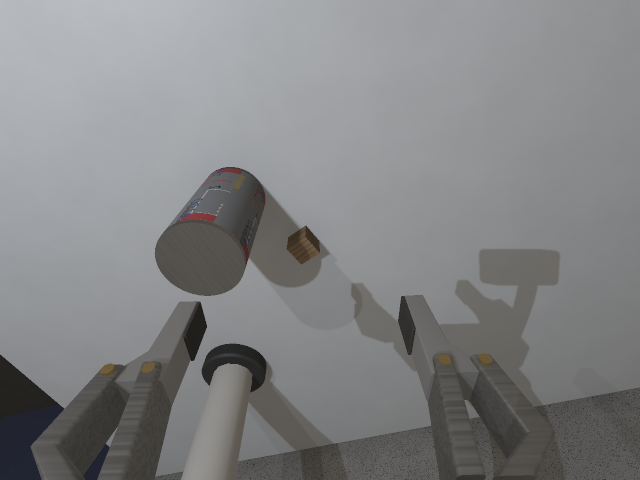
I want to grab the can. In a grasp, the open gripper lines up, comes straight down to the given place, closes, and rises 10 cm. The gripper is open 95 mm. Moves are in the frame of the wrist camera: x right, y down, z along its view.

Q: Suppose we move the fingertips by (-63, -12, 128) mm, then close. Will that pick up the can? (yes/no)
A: no

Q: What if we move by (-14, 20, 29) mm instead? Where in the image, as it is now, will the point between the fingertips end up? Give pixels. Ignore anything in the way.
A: (279, 335)
